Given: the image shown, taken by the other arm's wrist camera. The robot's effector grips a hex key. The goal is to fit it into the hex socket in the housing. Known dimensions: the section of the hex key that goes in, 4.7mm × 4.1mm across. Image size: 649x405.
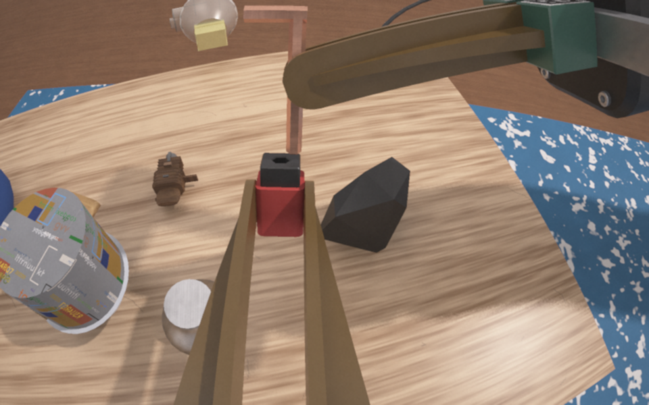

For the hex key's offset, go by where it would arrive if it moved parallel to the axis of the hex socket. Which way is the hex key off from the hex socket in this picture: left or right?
right
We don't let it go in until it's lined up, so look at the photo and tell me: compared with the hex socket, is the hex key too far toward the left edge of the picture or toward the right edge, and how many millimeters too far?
Toward the right edge, 3.9 mm
